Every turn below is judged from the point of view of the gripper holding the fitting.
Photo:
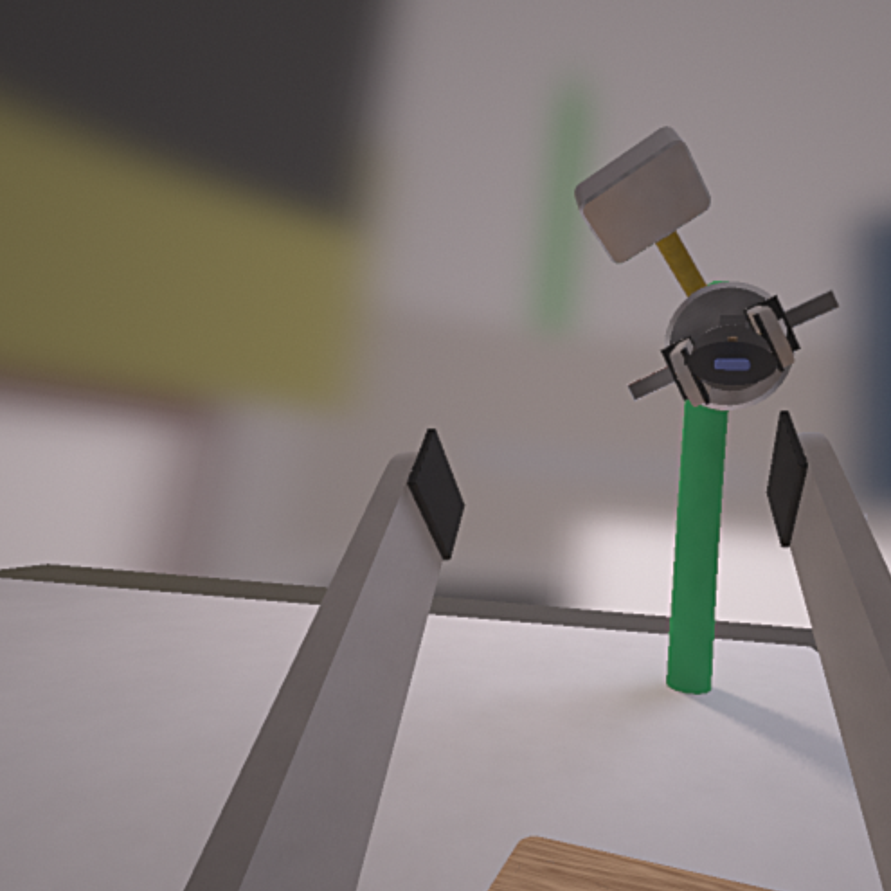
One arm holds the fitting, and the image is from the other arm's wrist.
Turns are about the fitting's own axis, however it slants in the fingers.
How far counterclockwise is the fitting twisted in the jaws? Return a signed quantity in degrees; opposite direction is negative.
27
